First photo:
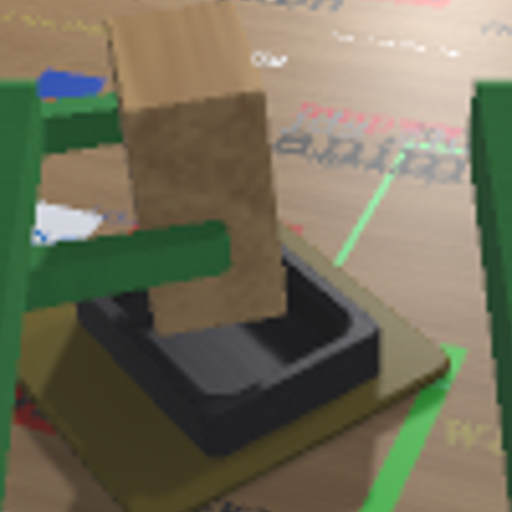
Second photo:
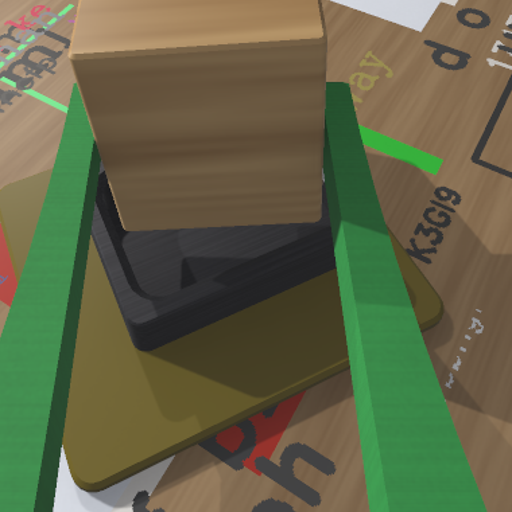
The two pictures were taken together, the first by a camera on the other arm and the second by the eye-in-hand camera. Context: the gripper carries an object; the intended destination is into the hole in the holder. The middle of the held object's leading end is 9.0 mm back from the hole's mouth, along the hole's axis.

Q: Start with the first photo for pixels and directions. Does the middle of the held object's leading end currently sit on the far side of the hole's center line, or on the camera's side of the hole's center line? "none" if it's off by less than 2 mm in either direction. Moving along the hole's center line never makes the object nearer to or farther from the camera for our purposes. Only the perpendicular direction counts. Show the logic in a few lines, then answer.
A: The first photo: leading end at (208, 269), hole at (219, 300)
The second photo: leading end at (220, 176), hole at (219, 195)
Let g be the gap along the axis, d the offset away from the first photo's camera, and s the offset to the right in the first photo
s ≈ -1.5 mm
In the first photo it looks 6.5 mm out along the axis: 0.78 g + 0.63 d = 6.5
In the second photo it looks 0.6 mm across the axis (right is positive): -0.99 d + 0.11 s = 0.6
Solving: g = 9.0 mm, d = -0.8 mm
So: none
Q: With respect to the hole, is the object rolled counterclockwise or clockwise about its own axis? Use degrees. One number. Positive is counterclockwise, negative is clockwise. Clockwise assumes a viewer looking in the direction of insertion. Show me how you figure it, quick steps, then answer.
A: Across its leading end, its midline runs from (149, 279) to (267, 259)
Matched to the hole, that would run from (157, 292) to (258, 247)
So it's rolled about 24° clockwise
So: -24
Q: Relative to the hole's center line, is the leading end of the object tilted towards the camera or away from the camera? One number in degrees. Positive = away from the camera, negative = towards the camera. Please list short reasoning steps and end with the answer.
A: If it were straight, the object would be seen about 52° from end-on
It's seen about 55° from end-on
Its back end leans 55 - 52 = 3° away from the camera, so its leading end points towards the camera
So: -3
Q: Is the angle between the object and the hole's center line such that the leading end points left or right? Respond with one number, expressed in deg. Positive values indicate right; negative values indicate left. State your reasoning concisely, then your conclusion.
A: Leading end at (208, 269)
50 mm back along its center line: (180, 55)
If it were straight, that would be at (184, 60)
The difference has a component of 3.4 px left
At about 5.28 px/mm, that's 3.4 / 5.28 = 0.6 mm
Its back end leans asin(0.6 / 50) = 1° that way, so its leading end points right
So: 1
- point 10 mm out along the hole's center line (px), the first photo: (215, 262)
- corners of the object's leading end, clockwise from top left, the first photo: (140, 228), (252, 209), (284, 315), (159, 336)
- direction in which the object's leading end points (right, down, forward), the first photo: [0.09, 0.89, 0.46]
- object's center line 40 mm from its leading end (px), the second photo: (203, 42)
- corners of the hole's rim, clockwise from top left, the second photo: (95, 179), (278, 111), (350, 212), (145, 299)
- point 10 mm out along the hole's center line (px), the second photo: (217, 168)
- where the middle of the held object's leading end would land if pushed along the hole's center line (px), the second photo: (222, 200)
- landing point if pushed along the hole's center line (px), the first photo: (212, 303)
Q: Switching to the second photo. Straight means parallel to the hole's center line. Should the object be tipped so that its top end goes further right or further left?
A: right
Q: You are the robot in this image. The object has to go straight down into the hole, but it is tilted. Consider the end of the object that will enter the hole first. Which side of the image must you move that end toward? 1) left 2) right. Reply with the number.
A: 1
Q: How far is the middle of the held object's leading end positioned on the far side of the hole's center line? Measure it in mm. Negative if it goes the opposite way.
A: -1.6
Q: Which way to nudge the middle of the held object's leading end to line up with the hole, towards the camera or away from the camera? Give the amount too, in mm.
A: away, 1.6 mm
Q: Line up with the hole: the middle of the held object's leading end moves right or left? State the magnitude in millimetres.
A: left, 0.6 mm
